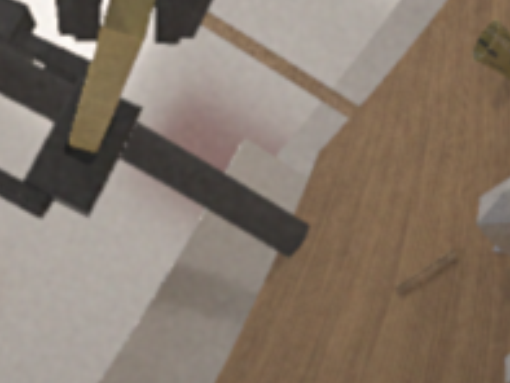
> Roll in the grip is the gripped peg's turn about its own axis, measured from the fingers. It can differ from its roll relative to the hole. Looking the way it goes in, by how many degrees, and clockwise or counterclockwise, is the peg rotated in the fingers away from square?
It's rotated 13° clockwise away from square.
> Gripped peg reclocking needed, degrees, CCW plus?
+13°
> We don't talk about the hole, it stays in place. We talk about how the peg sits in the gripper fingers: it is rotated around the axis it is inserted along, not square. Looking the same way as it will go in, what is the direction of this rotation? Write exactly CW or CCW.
CW
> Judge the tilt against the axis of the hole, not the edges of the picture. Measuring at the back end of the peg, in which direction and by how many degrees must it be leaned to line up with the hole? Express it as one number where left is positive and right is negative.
+6°
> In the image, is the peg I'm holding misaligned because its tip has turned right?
No
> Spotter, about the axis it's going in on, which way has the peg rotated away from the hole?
Counterclockwise
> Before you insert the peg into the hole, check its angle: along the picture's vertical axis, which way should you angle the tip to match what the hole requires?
Up
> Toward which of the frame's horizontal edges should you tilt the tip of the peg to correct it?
Toward the top edge
